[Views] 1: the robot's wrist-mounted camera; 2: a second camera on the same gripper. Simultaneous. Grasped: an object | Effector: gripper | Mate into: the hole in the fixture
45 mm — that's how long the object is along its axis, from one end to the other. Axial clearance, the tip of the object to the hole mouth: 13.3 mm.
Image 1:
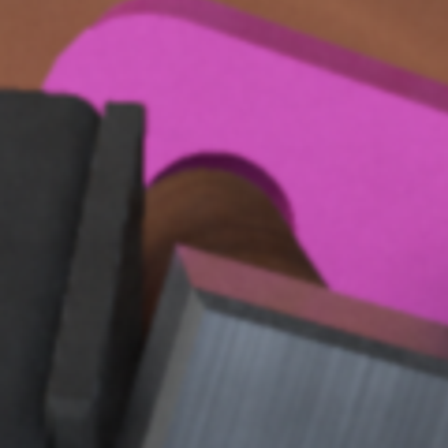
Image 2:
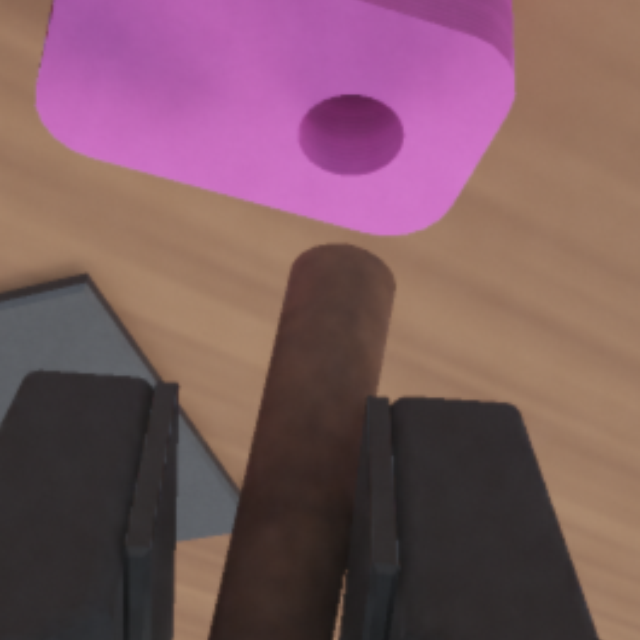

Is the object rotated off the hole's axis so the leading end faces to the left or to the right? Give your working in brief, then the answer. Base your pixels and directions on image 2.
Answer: Leading end at [344, 274]
30 mm back along its center line: [275, 617]
If it were straight, that would be at [329, 622]
The difference has a component of 54.6 px to the left
At about 15.04 px/mm, that's 54.6 / 15.04 = 3.6 mm
Its back end leans asin(3.6 / 30) = 7° that way, so its leading end points to the right
=> Right
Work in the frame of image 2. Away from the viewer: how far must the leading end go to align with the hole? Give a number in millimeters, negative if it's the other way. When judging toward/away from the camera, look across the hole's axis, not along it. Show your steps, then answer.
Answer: Leading end at [344, 274], hole at [350, 136]
Gap along the axis ≈ 13.3 mm
Pushed straight in, it lands at [349, 147]
Its miss has a component of 10.7 px away from the viewer
Scale that way ≈ 9.54 px/mm
Offset = 10.7 / 9.54 = 1.1 mm
=> -1.1
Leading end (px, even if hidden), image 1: [202, 254]
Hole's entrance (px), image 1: [214, 233]
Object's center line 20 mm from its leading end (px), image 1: [239, 339]
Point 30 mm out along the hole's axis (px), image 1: [180, 350]
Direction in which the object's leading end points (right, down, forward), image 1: [-0.11, -0.26, 0.96]
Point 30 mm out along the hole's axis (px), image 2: [338, 447]
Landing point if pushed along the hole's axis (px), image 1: [215, 211]
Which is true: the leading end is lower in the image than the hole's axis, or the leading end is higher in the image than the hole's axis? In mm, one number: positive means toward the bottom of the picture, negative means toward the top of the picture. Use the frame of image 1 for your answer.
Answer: -1.1
